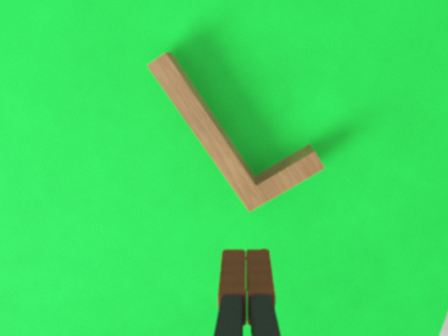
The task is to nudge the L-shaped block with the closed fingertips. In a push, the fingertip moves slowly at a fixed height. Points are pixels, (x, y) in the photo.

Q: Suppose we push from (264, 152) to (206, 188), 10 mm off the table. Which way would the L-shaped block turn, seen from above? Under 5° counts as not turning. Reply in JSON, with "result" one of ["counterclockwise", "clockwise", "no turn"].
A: {"result": "clockwise"}
